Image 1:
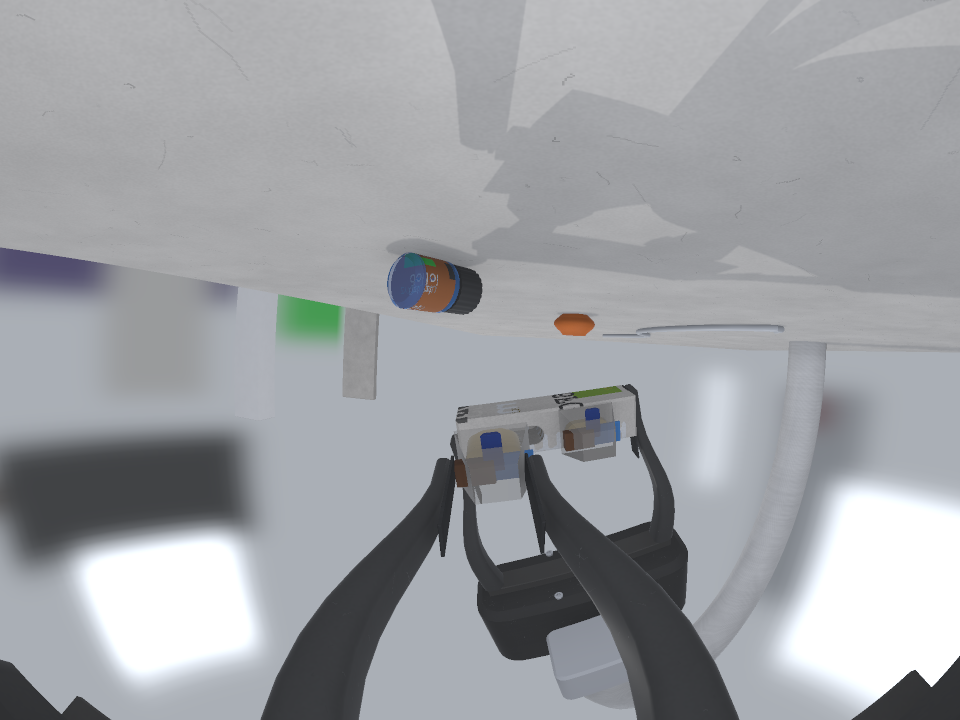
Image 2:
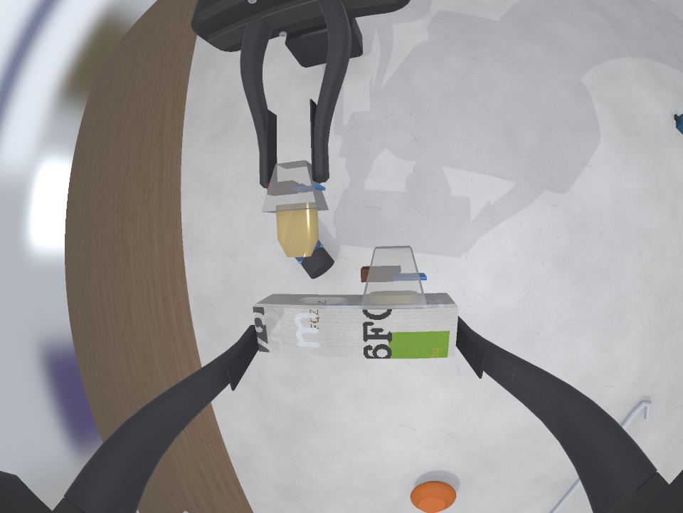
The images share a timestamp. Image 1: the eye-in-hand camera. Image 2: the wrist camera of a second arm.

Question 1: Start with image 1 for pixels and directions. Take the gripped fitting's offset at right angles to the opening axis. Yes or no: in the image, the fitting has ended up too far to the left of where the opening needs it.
Yes
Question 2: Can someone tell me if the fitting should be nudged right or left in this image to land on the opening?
It should be nudged right.
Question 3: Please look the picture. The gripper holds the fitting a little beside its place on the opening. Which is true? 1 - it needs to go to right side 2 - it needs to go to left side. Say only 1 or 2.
1
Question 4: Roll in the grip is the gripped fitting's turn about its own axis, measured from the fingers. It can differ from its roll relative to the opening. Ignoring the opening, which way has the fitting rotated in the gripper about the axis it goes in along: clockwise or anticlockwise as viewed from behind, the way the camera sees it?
anticlockwise
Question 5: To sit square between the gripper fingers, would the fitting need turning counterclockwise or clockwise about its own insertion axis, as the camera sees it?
Clockwise
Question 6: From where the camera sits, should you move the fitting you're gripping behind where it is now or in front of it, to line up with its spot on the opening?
Behind
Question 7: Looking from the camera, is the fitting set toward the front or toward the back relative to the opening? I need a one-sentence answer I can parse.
It is set toward the front.
